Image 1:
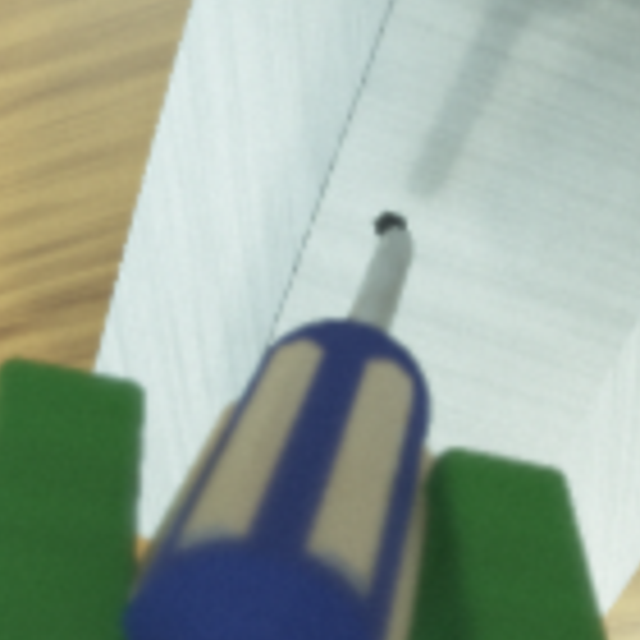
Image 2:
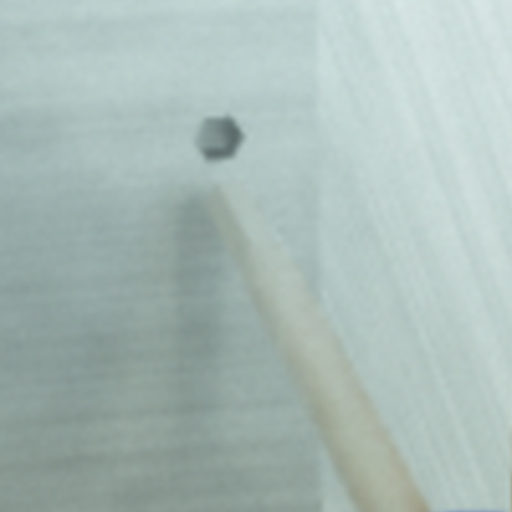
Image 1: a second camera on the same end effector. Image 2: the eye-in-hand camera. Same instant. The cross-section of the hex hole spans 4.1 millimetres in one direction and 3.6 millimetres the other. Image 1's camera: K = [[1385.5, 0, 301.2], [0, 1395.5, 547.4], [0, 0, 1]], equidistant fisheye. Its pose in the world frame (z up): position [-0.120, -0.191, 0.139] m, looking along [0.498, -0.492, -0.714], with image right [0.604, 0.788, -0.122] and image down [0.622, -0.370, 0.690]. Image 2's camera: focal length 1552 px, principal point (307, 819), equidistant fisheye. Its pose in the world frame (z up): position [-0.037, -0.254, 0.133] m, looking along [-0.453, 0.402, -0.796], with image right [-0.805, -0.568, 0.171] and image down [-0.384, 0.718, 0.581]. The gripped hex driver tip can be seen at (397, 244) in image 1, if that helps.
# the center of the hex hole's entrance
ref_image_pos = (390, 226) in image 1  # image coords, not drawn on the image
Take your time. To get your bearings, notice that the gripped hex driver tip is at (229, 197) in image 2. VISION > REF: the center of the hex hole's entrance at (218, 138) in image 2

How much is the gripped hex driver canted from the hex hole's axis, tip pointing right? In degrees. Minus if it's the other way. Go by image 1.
+3

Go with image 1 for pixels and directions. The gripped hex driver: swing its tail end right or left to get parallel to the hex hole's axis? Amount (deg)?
Right, 3 degrees

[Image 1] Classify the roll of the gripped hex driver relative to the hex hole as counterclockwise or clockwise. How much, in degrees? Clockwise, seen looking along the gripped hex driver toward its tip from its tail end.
Counterclockwise, 1 degree

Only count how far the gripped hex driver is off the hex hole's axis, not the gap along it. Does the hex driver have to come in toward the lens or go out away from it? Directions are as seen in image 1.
out

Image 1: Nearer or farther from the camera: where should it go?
farther

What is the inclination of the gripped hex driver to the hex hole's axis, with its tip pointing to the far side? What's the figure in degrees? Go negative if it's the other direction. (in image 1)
+17

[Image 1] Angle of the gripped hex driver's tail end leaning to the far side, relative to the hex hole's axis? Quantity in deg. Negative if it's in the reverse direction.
-17

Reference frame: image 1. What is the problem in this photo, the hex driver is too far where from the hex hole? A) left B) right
B

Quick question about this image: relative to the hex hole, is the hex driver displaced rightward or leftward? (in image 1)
It's displaced rightward.

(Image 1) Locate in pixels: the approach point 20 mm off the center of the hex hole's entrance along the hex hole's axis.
(375, 332)

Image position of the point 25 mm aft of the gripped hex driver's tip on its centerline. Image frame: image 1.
(371, 317)

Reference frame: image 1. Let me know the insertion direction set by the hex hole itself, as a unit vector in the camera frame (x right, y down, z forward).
[0.12, -0.69, 0.71]

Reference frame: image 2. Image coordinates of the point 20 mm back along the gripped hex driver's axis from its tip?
(304, 339)

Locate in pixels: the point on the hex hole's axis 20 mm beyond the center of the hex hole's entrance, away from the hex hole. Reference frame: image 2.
(254, 192)

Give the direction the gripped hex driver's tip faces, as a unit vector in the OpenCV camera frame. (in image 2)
[-0.28, -0.76, 0.59]

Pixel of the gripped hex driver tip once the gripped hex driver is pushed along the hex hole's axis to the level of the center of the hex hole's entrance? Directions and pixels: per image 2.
(216, 175)

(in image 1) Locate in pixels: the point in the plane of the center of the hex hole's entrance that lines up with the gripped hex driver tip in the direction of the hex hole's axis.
(402, 204)
